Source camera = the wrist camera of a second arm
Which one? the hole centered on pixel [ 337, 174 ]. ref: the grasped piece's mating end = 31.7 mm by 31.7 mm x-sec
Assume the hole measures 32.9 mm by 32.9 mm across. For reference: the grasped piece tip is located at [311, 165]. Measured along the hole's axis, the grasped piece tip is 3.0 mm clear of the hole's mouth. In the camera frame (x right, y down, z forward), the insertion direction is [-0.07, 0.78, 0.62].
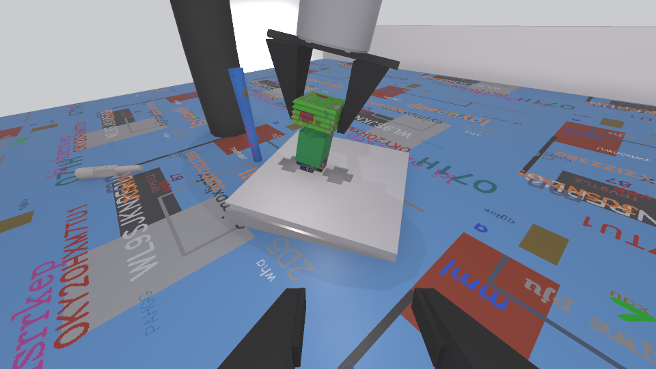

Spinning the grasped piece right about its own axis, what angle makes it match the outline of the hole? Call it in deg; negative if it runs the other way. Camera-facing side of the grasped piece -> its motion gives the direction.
-0.3

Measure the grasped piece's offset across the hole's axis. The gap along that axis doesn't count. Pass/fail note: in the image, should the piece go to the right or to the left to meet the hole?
To the right

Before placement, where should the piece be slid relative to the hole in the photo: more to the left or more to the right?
It should be slid more to the right.

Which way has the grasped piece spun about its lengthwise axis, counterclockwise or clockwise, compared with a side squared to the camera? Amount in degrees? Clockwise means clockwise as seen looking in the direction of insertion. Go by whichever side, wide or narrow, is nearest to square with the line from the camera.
15.9° clockwise

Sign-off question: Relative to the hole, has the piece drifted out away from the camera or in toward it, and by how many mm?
Out away from the camera, 9.7 mm

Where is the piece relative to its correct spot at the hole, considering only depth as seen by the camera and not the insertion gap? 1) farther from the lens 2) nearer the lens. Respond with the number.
1

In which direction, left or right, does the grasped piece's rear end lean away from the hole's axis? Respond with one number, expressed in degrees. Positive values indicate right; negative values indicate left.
+7.3

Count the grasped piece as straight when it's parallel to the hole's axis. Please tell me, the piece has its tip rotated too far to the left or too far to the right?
Too far to the left.

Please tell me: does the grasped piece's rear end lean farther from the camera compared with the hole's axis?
Yes

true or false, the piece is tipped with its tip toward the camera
true

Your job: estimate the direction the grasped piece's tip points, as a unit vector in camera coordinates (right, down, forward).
[-0.19, 0.81, 0.55]

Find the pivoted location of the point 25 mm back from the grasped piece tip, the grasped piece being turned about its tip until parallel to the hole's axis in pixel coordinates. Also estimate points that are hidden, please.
[311, 146]

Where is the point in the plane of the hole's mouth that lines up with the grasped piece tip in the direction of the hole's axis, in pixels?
[311, 167]
